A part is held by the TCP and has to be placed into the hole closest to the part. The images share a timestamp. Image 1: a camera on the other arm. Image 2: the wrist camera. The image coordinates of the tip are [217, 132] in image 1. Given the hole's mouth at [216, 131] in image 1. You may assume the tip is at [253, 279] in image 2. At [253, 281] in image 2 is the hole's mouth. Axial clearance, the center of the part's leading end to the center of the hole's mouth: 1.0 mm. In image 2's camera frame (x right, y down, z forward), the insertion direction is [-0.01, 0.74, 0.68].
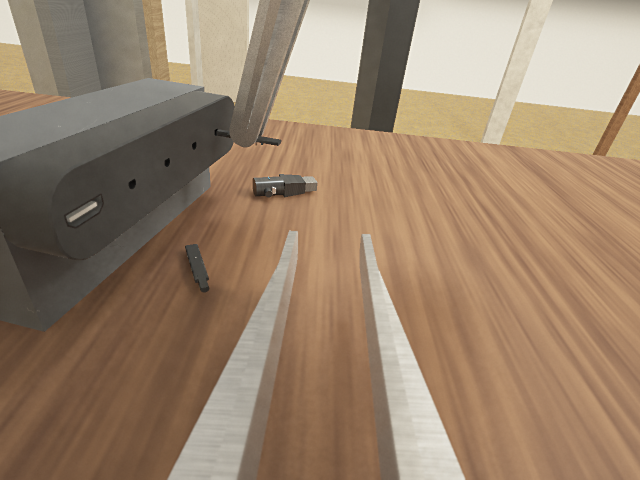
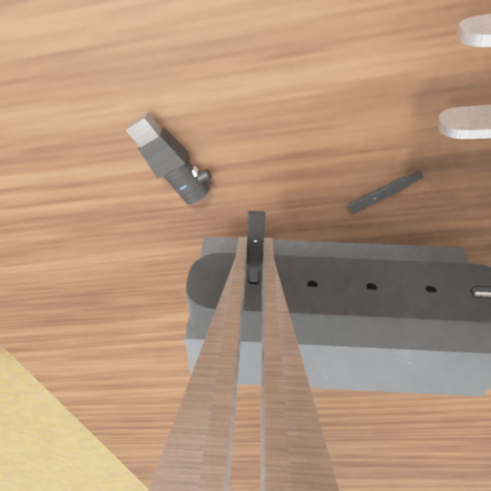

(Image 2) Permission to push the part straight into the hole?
Yes. It's lined up and straight, so push it straight in.
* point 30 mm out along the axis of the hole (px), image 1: [272, 141]
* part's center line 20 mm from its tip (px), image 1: [255, 138]
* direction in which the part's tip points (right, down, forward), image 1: [-0.97, -0.20, 0.12]
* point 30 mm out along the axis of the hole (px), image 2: [256, 221]
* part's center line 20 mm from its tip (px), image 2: [255, 241]
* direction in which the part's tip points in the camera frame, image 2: [-0.01, 0.74, 0.68]
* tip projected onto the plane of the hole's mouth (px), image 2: [253, 281]
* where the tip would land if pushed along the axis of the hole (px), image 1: [216, 131]
